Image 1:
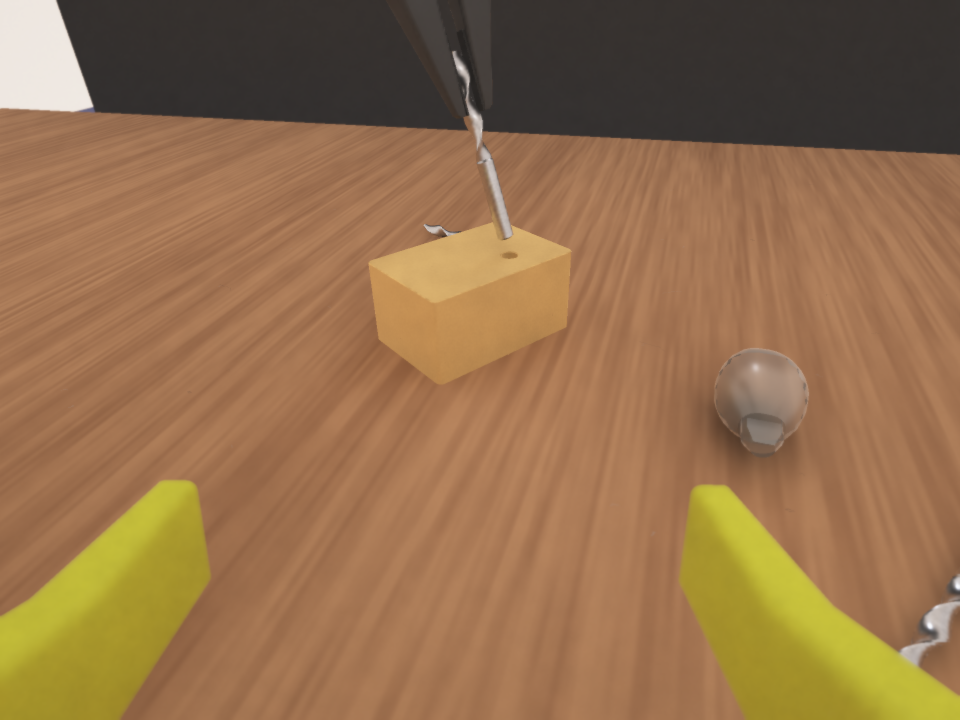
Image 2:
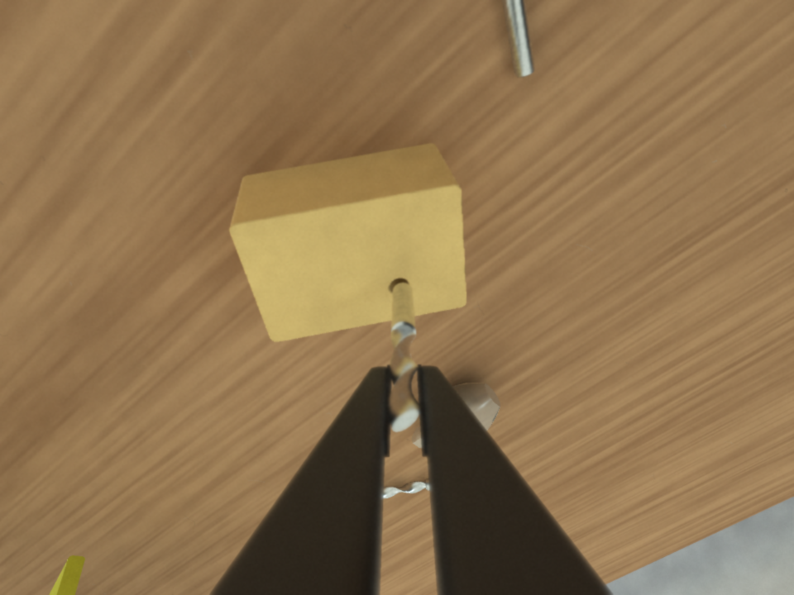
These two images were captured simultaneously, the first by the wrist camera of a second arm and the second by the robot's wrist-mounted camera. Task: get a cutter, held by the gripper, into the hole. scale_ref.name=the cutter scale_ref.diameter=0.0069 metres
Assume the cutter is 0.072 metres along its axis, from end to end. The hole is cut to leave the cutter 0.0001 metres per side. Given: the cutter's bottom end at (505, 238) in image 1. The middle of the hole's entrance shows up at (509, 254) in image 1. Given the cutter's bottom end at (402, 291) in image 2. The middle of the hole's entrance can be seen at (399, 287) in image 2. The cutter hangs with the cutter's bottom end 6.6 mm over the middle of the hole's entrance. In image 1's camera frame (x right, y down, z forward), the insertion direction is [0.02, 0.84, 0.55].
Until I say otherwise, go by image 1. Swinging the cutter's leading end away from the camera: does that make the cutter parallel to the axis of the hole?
Yes

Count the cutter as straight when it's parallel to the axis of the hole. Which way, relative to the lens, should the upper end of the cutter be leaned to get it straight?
Toward the lens

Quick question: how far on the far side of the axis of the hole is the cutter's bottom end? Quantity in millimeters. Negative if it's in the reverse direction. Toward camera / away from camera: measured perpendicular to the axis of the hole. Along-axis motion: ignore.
2.3

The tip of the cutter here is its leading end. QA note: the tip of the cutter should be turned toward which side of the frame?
Left

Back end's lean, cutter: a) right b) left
b

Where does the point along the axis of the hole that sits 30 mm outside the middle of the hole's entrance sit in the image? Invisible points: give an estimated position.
(509, 183)

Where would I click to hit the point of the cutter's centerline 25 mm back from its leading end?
(489, 178)

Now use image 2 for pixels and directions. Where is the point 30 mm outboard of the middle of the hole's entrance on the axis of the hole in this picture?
(414, 344)

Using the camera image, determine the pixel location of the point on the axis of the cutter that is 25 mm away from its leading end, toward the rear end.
(403, 322)

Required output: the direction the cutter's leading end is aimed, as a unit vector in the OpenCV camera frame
[0.00, -0.37, 0.93]

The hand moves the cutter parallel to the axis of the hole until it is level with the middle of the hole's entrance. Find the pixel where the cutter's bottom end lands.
(399, 280)

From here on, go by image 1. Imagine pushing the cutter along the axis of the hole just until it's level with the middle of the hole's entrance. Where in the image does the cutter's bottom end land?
(505, 252)
